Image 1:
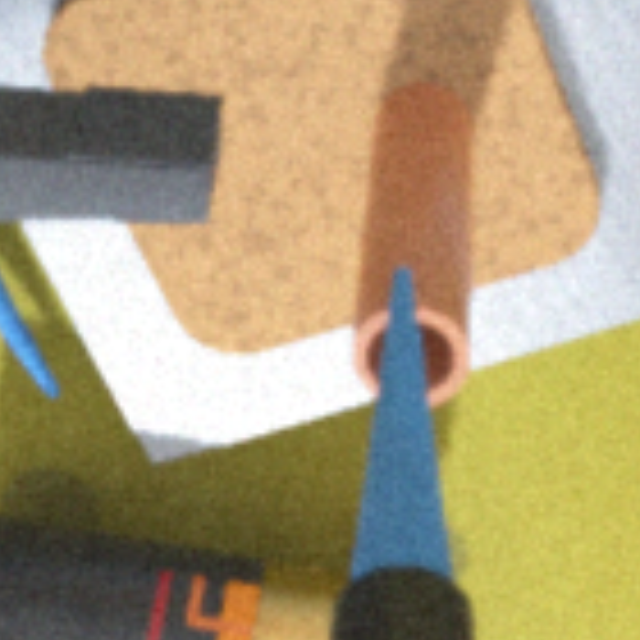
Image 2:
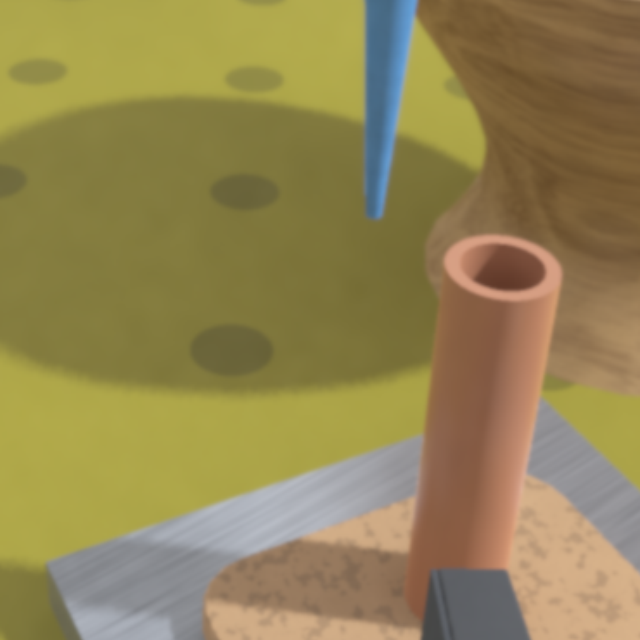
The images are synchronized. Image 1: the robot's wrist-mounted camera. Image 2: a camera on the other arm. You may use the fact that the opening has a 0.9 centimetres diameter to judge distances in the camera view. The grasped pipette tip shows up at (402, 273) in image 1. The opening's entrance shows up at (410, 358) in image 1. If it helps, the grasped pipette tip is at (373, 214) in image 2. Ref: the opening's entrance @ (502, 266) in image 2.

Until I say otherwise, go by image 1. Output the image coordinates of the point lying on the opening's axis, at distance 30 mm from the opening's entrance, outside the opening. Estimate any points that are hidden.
(398, 553)
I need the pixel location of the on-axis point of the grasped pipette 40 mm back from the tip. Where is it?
(402, 552)
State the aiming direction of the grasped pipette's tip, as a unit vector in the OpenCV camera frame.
[-0.02, -0.49, 0.87]
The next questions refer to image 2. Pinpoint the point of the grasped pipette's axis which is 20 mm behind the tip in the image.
(388, 28)
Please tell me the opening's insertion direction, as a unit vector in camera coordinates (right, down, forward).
[-0.01, 0.85, 0.53]
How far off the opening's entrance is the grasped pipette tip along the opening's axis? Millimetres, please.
7.3 mm
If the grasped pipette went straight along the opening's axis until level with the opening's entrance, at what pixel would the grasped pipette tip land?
(368, 274)
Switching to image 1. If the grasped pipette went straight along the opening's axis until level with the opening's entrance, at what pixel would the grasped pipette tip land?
(405, 233)
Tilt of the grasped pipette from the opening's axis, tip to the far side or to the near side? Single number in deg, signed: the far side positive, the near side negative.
0
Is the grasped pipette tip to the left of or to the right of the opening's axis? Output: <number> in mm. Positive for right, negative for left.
-1.3
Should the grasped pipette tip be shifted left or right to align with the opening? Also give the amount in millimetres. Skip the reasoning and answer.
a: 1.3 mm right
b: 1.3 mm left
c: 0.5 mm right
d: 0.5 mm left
a
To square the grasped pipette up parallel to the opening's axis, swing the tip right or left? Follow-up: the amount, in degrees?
right, 2 degrees
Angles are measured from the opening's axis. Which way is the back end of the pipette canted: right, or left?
It's canted right.
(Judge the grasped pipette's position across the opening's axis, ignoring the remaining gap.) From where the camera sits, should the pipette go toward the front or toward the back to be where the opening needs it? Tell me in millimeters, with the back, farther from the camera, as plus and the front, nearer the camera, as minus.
+14.3 mm
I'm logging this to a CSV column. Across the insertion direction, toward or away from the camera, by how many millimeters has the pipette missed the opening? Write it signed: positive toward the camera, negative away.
14.3
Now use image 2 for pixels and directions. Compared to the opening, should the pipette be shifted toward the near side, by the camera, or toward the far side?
Toward the far side, 4.5 mm.
